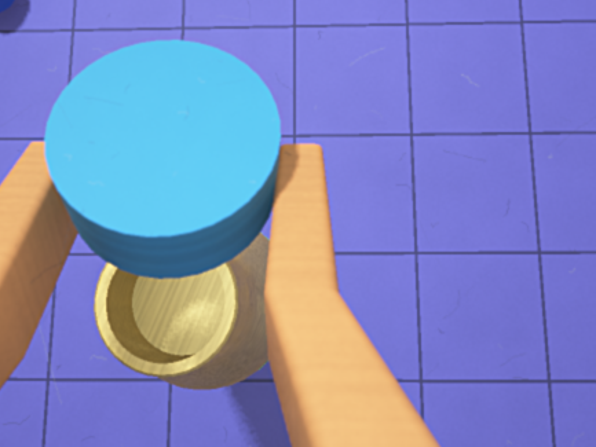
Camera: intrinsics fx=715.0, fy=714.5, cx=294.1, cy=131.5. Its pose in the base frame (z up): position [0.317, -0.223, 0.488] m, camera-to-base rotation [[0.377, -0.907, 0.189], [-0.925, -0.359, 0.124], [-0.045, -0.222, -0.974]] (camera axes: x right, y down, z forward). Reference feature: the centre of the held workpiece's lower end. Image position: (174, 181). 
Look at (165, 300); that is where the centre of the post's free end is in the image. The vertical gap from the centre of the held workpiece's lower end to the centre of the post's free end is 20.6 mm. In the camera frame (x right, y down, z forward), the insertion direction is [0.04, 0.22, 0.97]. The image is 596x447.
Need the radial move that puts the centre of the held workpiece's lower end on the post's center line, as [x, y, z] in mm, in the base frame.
[-16.5, -1.2, 0.0]
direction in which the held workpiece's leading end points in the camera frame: [-0.05, 0.54, 0.84]
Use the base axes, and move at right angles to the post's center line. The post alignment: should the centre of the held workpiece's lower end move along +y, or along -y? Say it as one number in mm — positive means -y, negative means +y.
+1.2
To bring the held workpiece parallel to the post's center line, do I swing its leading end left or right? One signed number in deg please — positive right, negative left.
+5
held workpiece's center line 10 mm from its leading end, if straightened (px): (156, 168)
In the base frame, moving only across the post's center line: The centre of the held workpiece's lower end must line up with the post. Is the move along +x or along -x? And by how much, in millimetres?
-x, 16.5 mm
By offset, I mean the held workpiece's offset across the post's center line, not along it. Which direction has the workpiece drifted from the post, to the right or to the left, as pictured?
It has drifted to the right.
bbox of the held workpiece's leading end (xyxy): [68, 97, 277, 279]
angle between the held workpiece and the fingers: 68°
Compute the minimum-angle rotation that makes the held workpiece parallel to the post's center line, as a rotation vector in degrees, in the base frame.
[3, -21, 0]
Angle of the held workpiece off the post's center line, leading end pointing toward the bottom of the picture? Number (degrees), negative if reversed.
+20
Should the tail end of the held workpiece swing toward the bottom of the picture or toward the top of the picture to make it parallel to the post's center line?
down
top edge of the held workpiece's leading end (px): (180, 97)
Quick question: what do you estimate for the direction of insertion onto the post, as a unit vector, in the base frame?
[0.00, 0.00, -1.00]
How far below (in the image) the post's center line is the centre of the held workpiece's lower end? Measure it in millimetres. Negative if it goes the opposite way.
-15.7
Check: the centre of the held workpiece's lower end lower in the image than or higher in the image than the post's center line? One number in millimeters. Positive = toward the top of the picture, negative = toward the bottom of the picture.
+15.7
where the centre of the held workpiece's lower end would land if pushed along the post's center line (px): (200, 201)
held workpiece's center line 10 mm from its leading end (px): (166, 141)
